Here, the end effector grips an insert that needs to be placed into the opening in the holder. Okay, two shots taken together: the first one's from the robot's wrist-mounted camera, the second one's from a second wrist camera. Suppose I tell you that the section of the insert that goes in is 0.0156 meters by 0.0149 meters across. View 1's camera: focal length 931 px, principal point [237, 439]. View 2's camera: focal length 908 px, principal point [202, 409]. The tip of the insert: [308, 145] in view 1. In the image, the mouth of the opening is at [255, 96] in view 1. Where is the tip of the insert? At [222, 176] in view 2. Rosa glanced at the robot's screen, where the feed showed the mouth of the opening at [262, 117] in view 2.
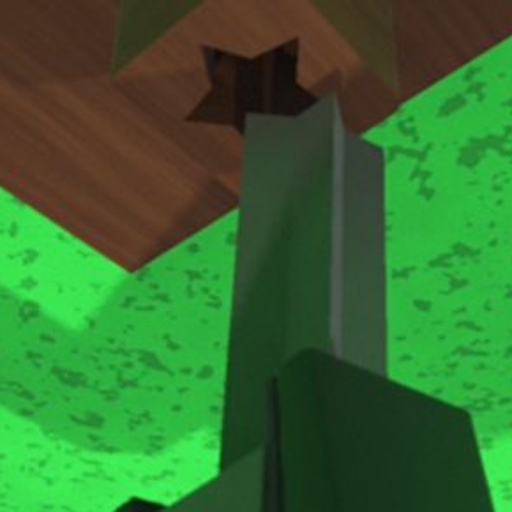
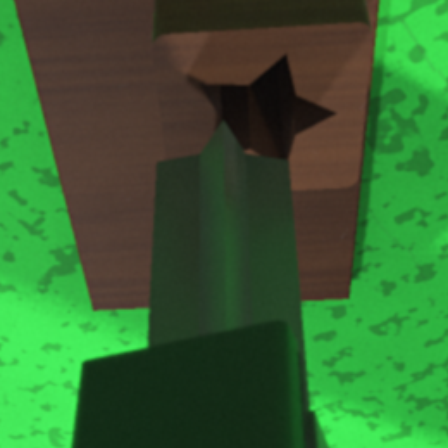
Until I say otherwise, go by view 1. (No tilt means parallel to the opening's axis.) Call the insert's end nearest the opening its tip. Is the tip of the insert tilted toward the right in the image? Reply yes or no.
yes
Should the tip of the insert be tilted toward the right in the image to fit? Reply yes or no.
no
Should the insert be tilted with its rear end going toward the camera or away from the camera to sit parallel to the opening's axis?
toward
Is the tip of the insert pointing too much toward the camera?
Yes
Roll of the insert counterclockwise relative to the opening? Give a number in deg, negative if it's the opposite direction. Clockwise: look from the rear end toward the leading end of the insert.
15
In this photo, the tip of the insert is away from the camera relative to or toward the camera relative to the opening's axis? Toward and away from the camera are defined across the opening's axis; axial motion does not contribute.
away
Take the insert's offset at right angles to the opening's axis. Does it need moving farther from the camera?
No.
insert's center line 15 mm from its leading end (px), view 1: [305, 253]
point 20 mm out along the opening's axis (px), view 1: [251, 231]
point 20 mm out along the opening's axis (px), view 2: [269, 237]
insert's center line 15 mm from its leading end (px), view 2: [224, 264]
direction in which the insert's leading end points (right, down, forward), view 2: [0.00, -0.80, 0.60]
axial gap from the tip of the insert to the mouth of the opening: 6.0 mm
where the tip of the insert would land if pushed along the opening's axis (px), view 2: [221, 143]
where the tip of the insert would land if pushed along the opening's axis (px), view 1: [308, 107]
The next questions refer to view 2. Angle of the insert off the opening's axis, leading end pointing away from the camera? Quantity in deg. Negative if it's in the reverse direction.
3
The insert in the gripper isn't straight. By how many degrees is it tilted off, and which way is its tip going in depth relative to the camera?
3°, tip away from the camera
